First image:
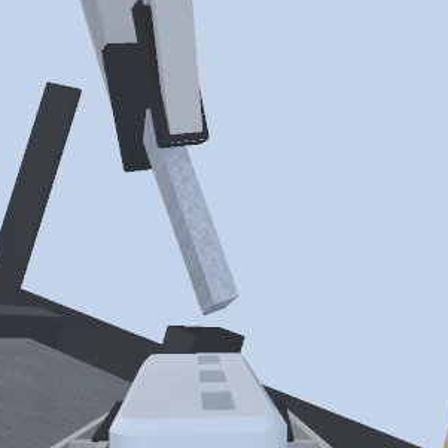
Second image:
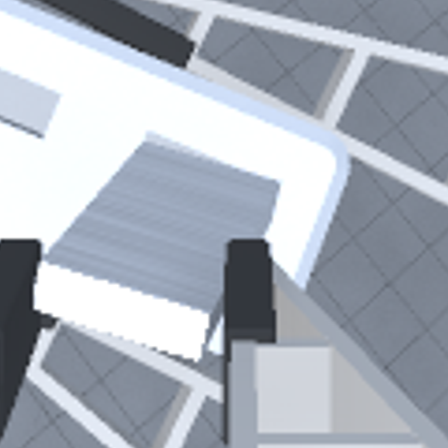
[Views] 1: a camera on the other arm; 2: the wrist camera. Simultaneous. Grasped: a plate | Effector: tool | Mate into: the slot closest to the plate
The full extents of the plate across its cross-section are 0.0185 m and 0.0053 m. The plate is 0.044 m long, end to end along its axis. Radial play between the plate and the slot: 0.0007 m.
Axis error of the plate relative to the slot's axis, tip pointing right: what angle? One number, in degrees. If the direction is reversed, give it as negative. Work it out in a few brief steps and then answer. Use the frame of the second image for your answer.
Tip at (207, 180)
30 mm back along its center line: (151, 263)
If it were straight, that would be at (222, 194)
The difference has a component of 69.6 px left
At about 9.1 px/mm, that's 69.6 / 9.1 = 7.6 mm
Its back end leans asin(7.6 / 30) = 15° that way, so its tip points right
Answer: 15

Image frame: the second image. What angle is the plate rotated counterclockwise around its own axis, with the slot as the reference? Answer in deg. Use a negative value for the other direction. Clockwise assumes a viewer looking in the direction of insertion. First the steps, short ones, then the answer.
Across its tip, its midline runs from (139, 159) to (276, 201)
Matched to the slot, that would run from (142, 150) to (273, 210)
So it's rolled about 8° counterclockwise
Answer: 8

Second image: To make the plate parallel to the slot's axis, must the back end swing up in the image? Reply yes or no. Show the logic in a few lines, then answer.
Tip at (207, 180)
30 mm back along its center line: (151, 263)
If it were straight, that would be at (222, 194)
The difference has a component of 69.2 px down in the image
At about 9.4 px/mm, that's 69.2 / 9.4 = 7.4 mm
Its back end leans asin(7.4 / 30) = 14° that way, so its tip points up in the image
Answer: yes

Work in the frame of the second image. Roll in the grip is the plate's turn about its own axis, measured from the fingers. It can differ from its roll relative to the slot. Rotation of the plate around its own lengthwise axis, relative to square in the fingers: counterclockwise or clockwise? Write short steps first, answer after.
Across its tip, its midline runs from (139, 159) to (276, 201)
Square in the fingers, that would run from (137, 175) to (279, 184)
So it's rolled about 13° clockwise
Answer: clockwise

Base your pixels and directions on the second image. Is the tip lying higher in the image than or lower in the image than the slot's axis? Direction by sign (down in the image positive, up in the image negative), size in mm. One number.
-1.0

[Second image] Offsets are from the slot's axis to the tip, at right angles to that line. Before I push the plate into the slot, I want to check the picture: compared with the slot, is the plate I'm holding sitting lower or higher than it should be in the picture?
higher
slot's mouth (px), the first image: (217, 400)
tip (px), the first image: (220, 306)
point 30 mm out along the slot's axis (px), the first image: (216, 257)
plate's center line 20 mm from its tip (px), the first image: (189, 220)
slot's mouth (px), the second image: (203, 179)
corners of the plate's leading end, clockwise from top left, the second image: (143, 140), (281, 181), (271, 220), (134, 179)
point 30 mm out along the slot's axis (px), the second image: (216, 193)
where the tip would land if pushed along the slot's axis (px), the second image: (199, 172)
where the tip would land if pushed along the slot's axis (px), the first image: (220, 399)

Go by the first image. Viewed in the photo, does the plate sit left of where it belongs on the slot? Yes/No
No

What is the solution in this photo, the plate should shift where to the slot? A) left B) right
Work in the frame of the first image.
A
